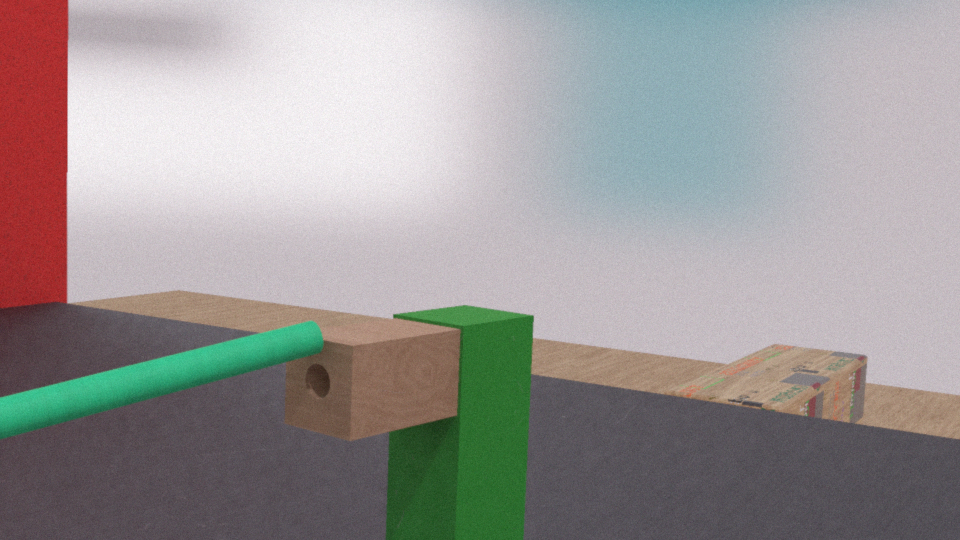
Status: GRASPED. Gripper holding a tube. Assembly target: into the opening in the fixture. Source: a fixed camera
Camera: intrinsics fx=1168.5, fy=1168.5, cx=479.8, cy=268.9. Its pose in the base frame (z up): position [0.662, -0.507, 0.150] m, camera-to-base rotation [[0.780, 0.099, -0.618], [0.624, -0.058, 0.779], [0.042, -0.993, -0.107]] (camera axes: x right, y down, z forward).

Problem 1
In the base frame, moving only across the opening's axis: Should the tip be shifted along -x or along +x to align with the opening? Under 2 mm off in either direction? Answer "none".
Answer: none
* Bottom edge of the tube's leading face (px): (318, 353)

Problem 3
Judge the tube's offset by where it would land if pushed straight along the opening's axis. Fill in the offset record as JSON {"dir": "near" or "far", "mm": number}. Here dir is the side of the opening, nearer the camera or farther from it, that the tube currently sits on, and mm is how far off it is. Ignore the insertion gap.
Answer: {"dir": "near", "mm": 2}

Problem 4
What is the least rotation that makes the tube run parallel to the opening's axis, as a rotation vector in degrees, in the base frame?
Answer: [-9, 0, 12]

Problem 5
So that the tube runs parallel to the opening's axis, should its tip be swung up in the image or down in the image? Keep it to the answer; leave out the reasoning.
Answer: Down
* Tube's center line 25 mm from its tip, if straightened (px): (225, 349)
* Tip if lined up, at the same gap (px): (314, 382)
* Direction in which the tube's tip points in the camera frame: [0.77, -0.19, 0.61]
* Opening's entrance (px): (317, 381)
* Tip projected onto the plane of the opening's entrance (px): (317, 336)

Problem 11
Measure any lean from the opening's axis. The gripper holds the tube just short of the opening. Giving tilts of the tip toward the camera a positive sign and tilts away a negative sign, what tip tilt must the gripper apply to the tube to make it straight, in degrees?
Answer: -13.9°

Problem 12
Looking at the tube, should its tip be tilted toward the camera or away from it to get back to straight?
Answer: away

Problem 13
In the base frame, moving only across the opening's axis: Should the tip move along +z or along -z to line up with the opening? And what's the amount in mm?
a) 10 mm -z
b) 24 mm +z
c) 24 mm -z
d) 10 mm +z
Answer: a
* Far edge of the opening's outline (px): (305, 383)
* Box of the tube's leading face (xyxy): [305, 320, 323, 353]
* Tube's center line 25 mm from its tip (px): (212, 363)

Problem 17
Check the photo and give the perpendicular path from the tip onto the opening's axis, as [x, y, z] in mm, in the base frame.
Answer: [0.3, 0.0, -10.2]
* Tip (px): (314, 337)
